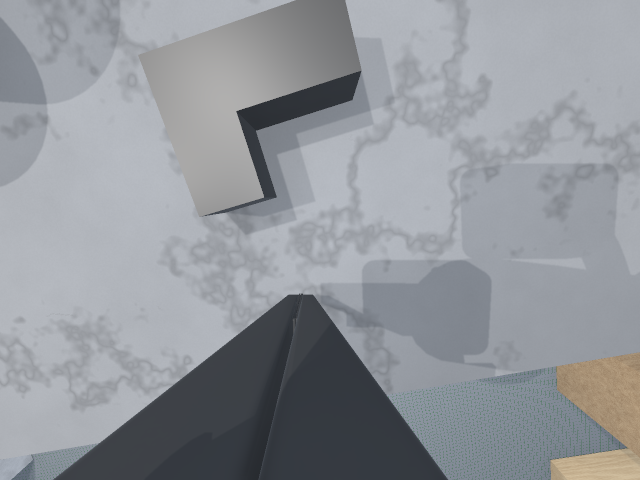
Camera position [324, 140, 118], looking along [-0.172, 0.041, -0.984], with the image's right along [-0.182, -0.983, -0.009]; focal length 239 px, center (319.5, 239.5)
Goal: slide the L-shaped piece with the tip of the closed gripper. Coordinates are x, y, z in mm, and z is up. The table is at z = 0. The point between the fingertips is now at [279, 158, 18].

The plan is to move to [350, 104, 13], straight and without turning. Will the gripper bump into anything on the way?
No.

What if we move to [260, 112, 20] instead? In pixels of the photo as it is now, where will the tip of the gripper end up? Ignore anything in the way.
[411, 328]
